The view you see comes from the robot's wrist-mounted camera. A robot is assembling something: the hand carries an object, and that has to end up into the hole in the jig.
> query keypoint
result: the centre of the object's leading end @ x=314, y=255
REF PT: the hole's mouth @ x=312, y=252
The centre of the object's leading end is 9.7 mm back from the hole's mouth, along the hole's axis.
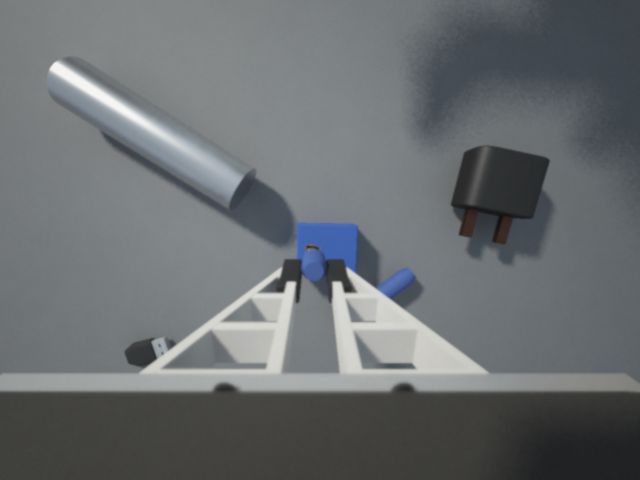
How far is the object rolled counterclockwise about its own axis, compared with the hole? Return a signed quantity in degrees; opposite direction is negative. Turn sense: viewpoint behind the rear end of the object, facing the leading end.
+1
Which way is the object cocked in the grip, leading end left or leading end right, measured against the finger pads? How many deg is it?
0 degrees
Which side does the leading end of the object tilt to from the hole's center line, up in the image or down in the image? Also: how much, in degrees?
0 degrees
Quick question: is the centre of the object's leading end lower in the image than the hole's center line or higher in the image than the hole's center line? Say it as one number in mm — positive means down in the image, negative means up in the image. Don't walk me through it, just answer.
0.0
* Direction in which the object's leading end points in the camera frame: [0.00, -0.13, 0.99]
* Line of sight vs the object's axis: 11 degrees
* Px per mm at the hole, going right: 1.7
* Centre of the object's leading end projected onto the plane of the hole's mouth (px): x=313, y=252
